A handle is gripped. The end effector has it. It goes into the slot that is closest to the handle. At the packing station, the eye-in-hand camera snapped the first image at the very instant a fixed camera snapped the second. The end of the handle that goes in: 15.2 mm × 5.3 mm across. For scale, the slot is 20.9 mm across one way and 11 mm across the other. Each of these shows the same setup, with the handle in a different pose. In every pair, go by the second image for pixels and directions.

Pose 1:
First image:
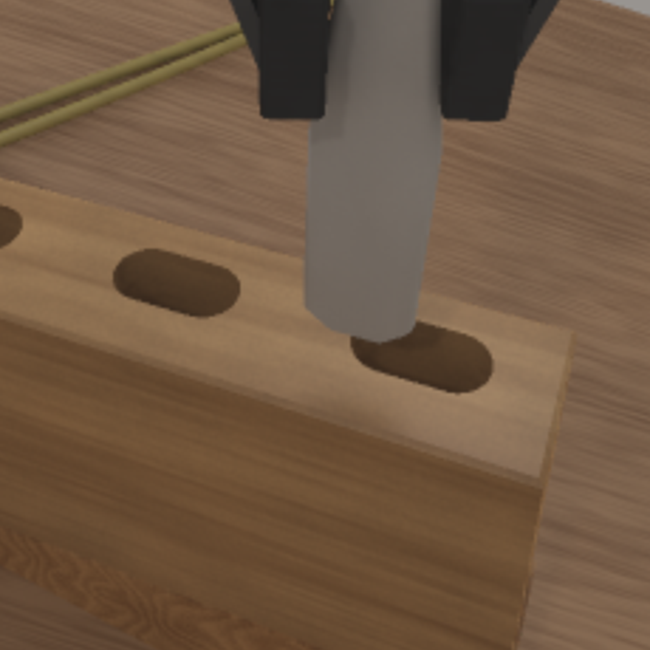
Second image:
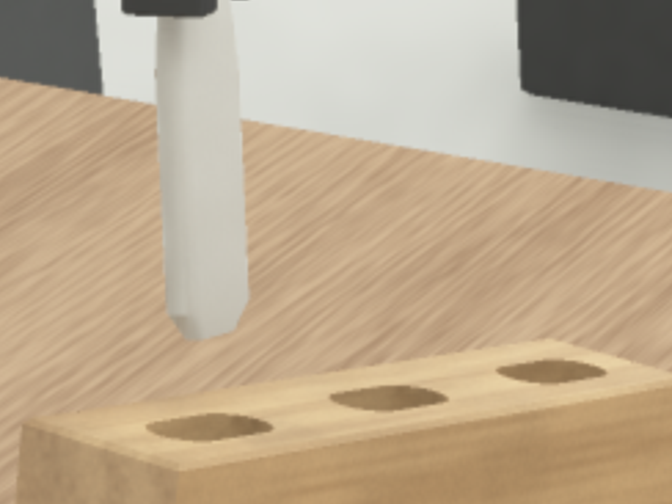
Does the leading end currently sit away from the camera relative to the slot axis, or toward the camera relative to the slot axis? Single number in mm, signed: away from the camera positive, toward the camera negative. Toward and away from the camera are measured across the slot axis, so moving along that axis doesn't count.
11
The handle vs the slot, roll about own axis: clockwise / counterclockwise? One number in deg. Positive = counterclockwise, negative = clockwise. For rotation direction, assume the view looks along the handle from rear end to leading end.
4
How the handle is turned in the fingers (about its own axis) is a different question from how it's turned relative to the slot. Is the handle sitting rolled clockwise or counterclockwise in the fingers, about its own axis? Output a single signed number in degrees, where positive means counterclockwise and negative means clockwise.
-18

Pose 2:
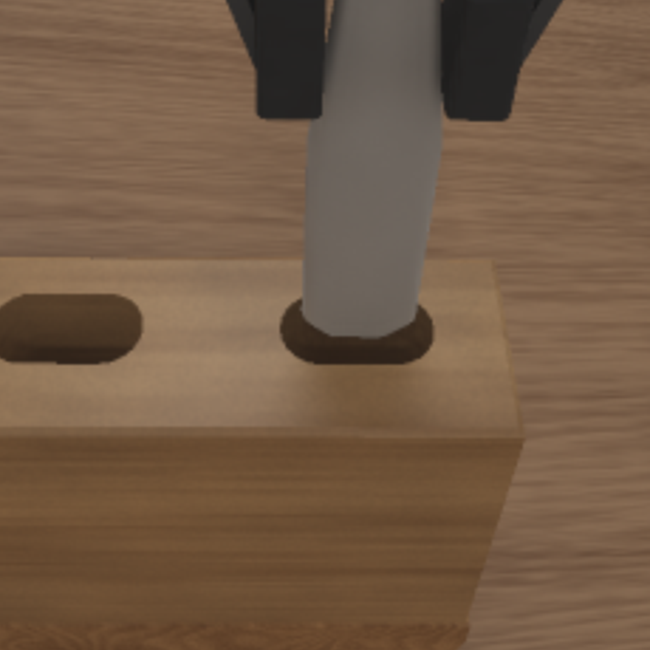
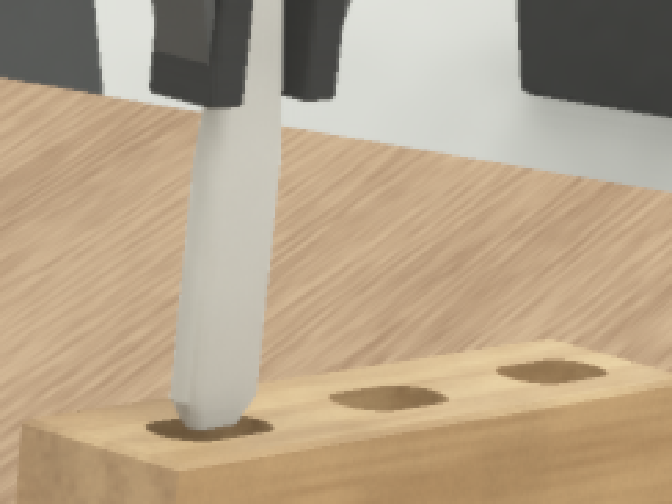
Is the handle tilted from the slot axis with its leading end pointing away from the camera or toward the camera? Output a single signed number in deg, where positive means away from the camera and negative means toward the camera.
0
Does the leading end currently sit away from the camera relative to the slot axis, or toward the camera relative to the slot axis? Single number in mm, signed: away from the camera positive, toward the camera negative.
0
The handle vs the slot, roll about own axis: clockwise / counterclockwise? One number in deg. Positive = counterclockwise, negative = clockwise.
0
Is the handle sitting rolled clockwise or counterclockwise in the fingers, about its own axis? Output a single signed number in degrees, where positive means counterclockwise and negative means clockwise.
0

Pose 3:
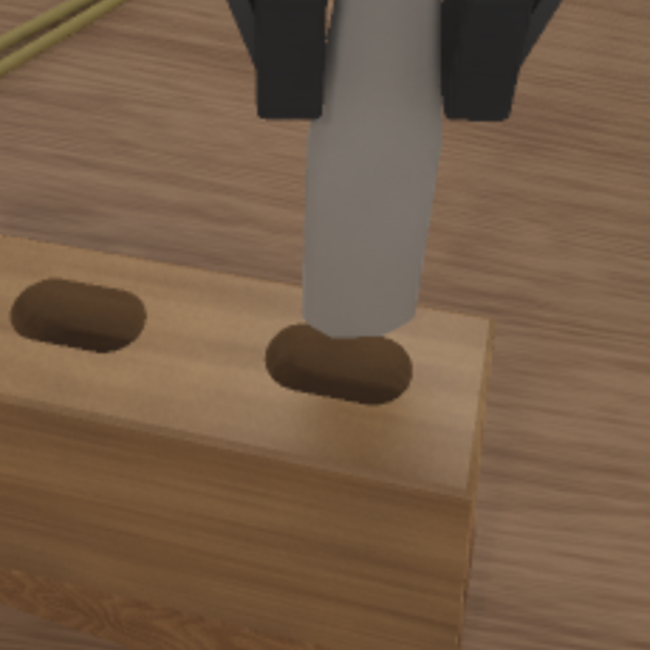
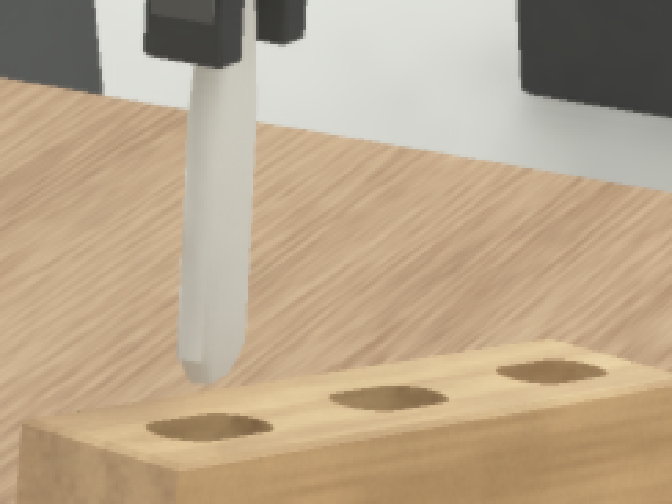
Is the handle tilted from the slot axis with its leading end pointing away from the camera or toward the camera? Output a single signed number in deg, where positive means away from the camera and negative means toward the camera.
3
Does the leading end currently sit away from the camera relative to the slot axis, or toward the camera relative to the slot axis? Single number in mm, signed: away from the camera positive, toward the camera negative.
-3
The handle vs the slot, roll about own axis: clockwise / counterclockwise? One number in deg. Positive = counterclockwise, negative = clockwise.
18
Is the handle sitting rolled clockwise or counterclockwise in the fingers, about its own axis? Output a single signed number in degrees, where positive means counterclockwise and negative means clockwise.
3
